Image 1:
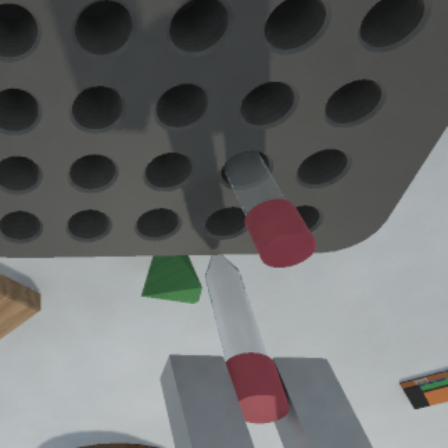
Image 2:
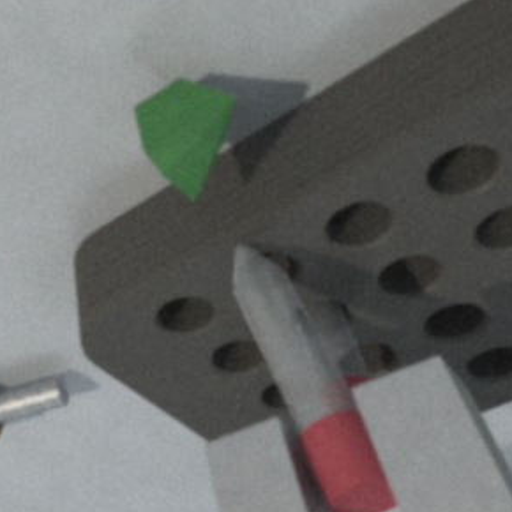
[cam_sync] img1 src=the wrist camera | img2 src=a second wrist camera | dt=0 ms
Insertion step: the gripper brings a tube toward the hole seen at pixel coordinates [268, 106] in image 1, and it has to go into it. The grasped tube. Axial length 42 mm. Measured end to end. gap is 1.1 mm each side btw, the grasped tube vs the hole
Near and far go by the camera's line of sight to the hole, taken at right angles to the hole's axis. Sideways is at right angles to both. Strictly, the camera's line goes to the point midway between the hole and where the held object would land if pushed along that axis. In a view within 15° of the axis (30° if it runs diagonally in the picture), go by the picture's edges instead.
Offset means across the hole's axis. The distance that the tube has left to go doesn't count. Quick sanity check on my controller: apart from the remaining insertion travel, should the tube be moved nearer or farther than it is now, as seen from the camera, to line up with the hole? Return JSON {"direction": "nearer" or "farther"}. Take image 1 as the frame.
{"direction": "nearer"}

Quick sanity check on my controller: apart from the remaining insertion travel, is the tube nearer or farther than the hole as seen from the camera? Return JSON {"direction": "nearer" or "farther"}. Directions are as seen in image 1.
{"direction": "farther"}

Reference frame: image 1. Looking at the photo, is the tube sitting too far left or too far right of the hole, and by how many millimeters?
Too far left, 24 mm

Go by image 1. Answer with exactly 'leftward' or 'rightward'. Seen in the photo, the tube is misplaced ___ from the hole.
leftward

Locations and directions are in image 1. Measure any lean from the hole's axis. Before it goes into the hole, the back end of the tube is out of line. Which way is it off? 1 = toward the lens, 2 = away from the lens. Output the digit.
1

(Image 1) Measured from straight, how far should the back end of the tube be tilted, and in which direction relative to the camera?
8°, away from the camera

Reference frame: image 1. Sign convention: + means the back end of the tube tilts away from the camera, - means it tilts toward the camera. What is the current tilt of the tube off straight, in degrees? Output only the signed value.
-8

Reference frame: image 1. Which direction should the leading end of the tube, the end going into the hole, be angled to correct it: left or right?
left
